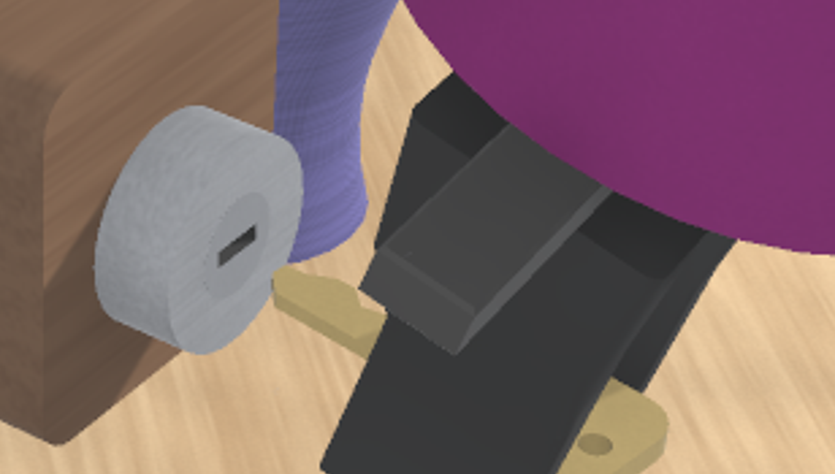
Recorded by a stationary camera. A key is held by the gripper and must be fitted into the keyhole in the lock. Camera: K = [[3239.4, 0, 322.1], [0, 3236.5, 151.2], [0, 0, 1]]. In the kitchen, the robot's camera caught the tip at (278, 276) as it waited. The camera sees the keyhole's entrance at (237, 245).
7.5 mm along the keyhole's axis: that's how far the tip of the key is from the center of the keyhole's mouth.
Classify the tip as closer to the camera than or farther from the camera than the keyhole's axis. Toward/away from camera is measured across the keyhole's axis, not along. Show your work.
Tip at (278, 276), keyhole at (237, 245)
Gap along the axis ≈ 7.5 mm
Pushed straight in, it lands at (227, 254)
Its miss has a component of 6.1 px closer to the camera
Scale that way ≈ 3.8 px/mm
Offset = 6.1 / 3.8 = 1.6 mm
So: Closer

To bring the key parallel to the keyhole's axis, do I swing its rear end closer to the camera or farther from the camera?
Farther

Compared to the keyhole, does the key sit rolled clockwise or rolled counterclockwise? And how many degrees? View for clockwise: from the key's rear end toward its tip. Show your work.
Across its tip, its midline runs from (277, 283) to (278, 268)
Matched to the keyhole, that would run from (277, 283) to (278, 268)
So it's rolled about 0°
So: 0°

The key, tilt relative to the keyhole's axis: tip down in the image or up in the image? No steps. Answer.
Up
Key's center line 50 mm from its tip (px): (609, 464)
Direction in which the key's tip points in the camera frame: [-0.74, -0.40, 0.54]
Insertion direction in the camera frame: [-0.83, -0.33, 0.45]
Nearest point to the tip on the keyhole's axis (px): (288, 267)
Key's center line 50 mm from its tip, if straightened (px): (644, 430)
